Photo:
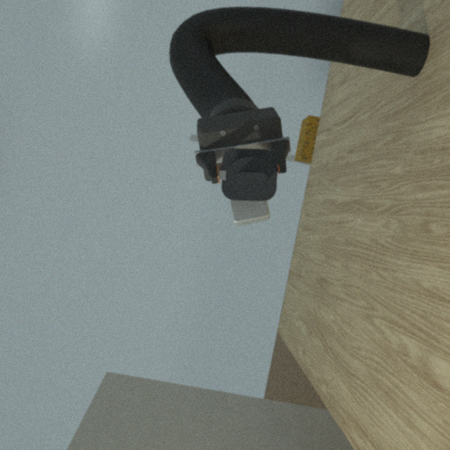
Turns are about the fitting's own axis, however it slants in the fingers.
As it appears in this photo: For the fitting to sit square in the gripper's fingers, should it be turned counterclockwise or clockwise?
counterclockwise

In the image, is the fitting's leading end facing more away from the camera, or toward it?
toward

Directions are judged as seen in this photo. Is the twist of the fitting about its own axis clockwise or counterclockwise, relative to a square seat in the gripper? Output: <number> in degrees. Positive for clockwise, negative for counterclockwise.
+10

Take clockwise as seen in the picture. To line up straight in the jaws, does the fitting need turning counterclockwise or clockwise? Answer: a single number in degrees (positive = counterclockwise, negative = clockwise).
+10

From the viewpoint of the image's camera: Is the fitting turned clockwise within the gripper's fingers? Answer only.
yes
